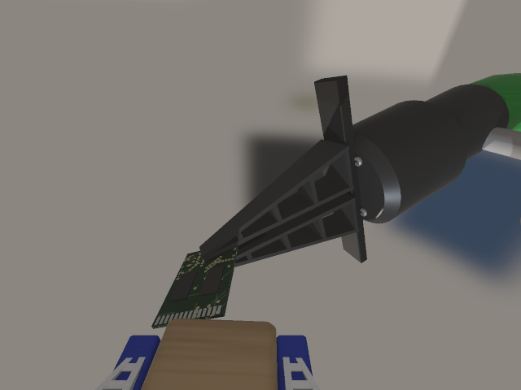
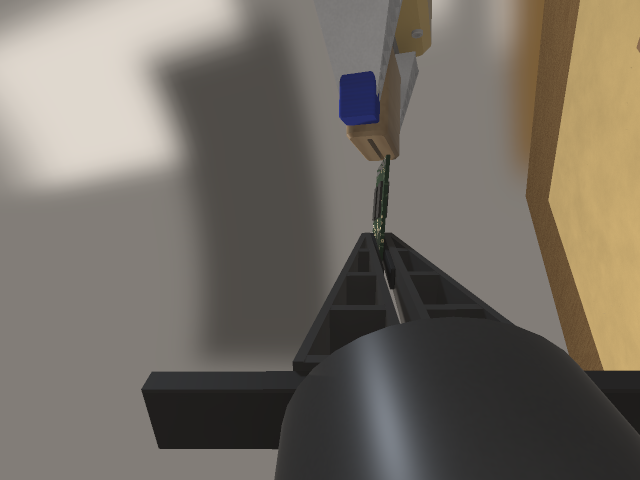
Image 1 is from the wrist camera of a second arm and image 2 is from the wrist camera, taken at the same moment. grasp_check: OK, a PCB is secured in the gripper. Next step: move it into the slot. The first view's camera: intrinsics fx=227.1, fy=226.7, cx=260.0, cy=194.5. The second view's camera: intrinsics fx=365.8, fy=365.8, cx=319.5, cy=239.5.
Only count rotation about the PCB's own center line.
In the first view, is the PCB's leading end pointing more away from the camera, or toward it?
Toward
